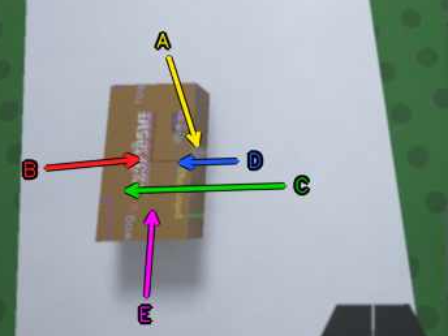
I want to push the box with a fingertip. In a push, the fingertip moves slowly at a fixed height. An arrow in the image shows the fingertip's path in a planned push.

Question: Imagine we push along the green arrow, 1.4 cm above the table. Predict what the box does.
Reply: It slides, and turns clockwise by about 45° (seen from above).
